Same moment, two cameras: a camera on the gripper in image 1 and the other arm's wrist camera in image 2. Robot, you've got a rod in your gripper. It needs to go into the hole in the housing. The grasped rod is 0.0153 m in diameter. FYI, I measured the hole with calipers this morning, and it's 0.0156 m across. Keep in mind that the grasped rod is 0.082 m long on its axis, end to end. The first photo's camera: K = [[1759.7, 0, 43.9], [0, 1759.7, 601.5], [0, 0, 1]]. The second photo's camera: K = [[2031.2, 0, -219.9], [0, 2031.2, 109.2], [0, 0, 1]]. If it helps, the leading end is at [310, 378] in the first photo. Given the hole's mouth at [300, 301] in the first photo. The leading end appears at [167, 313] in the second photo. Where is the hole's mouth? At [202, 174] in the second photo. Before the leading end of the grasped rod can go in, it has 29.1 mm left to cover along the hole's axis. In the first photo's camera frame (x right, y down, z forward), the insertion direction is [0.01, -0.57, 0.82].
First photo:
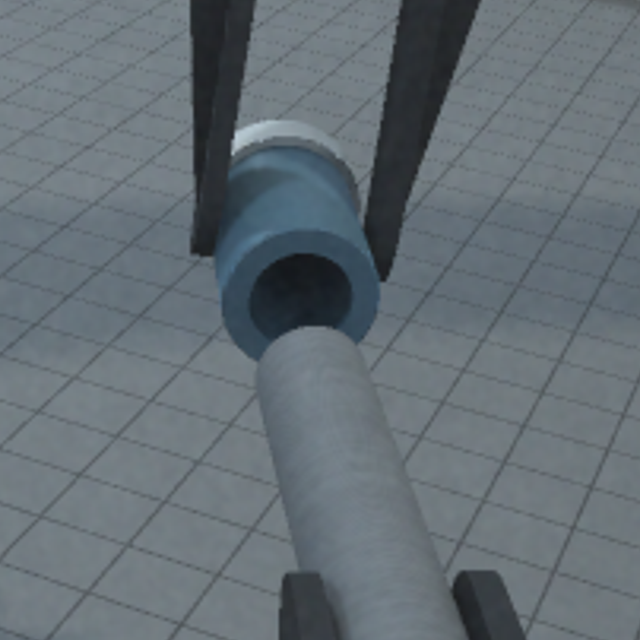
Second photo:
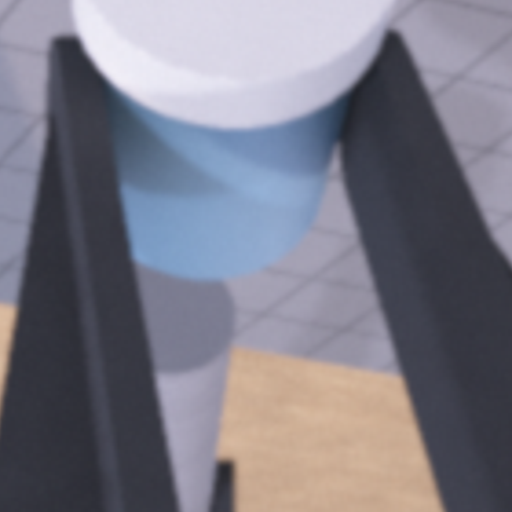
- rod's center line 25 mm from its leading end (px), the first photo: [337, 464]
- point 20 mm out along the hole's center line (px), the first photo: [315, 362]
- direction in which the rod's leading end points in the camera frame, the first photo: [0.00, -0.54, 0.84]
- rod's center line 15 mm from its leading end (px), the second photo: [162, 370]
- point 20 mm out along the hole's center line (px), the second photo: [190, 260]
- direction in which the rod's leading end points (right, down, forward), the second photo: [-0.12, -0.54, -0.84]
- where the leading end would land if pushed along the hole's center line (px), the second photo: [182, 193]
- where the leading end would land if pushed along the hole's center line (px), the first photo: [289, 287]
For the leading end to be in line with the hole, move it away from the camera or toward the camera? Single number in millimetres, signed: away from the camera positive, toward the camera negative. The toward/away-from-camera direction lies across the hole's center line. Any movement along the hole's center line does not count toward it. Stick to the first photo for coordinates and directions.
3
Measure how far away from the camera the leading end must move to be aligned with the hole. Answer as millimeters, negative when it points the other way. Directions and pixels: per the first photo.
3
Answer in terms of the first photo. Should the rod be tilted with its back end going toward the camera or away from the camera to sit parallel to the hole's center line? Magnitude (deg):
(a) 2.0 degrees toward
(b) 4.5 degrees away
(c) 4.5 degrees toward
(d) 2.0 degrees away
d
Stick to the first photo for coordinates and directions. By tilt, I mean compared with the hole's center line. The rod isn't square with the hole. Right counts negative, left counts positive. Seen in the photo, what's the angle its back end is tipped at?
-1.6°
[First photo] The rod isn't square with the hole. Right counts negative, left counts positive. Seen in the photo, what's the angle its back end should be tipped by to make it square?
1.6°
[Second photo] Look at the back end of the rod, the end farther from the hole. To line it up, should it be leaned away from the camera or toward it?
Away
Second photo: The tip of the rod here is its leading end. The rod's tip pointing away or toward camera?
away
